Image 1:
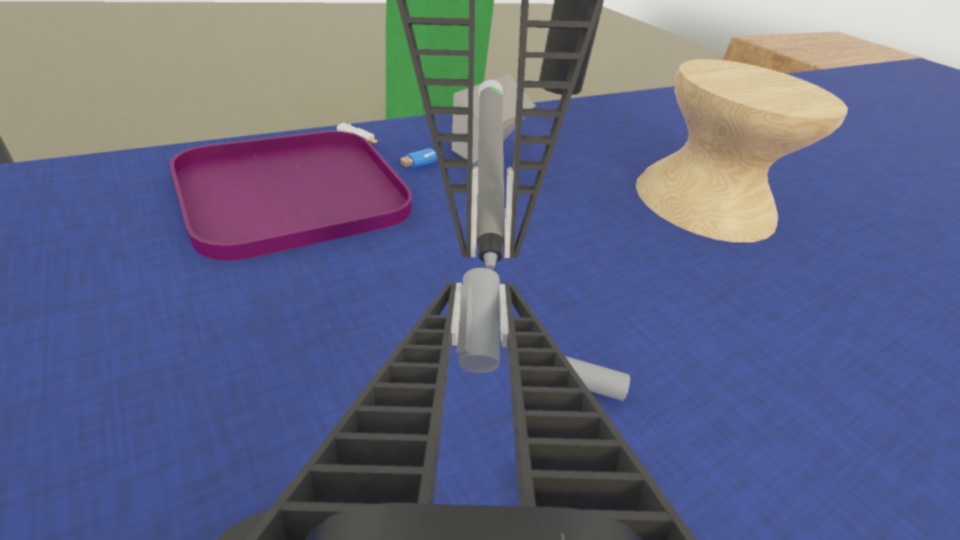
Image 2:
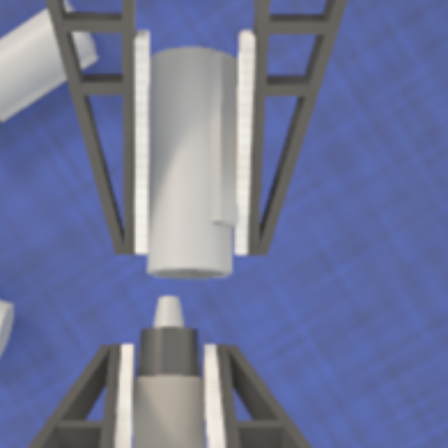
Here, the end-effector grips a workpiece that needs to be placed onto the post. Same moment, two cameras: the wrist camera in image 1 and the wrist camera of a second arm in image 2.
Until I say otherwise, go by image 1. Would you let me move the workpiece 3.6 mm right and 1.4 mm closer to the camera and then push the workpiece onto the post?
Not yet. Tilt the workpiece's back end 2 deg farther from the camera, pivoting on its leading end. Then make that move, and slide it straight on.
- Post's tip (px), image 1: [490, 267]
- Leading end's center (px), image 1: [481, 278]
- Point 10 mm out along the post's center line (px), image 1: [490, 288]
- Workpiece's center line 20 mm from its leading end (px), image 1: [480, 321]
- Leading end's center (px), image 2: [189, 274]
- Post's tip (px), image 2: [168, 298]
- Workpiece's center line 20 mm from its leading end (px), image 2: [190, 160]
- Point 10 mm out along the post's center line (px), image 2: [168, 240]
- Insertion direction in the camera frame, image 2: [0.00, 0.99, -0.13]
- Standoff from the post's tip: 4.3 mm
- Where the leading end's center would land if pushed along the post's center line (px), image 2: [189, 299]
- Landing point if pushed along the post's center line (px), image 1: [481, 269]
